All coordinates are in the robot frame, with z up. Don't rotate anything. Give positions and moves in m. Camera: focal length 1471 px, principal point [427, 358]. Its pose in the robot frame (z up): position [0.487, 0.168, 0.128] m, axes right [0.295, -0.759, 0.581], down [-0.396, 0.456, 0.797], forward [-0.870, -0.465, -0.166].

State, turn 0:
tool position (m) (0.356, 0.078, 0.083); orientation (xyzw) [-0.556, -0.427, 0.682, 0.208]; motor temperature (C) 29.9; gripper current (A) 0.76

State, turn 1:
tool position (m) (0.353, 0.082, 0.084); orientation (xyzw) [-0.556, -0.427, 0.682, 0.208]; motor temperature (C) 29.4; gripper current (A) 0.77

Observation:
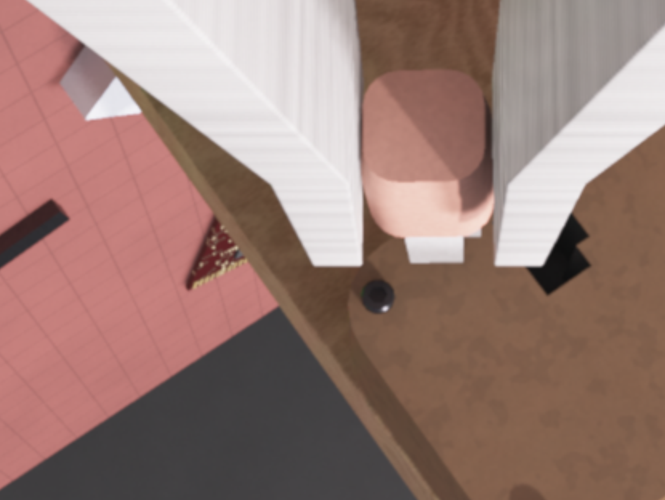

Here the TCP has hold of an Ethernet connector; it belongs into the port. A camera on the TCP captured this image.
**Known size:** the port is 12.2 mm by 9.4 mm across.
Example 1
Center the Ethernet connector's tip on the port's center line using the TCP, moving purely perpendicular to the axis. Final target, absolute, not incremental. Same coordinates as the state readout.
(0.356, 0.072, 0.093)
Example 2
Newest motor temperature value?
29.4 C
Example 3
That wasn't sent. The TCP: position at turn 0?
(0.356, 0.078, 0.083)
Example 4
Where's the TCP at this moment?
(0.353, 0.082, 0.084)
